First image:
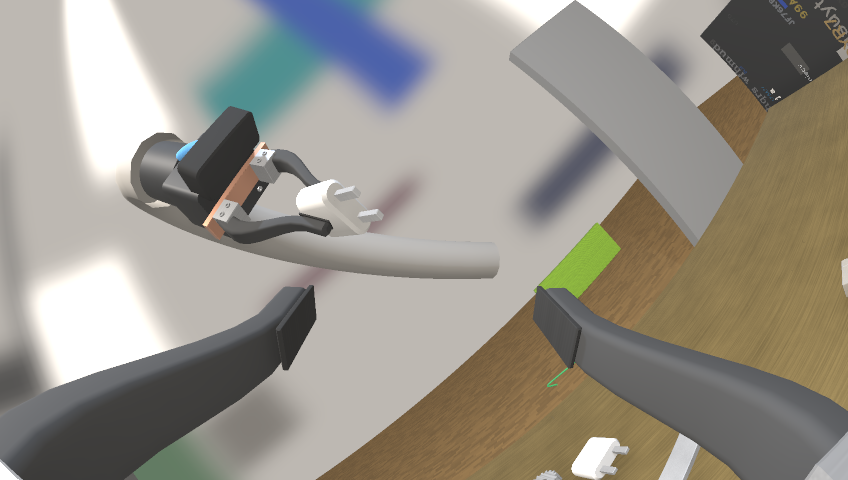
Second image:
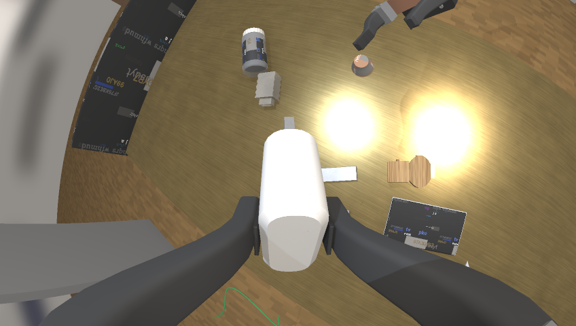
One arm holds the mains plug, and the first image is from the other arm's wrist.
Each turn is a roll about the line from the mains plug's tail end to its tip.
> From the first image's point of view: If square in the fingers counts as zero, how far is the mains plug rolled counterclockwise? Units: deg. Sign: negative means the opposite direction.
0.0
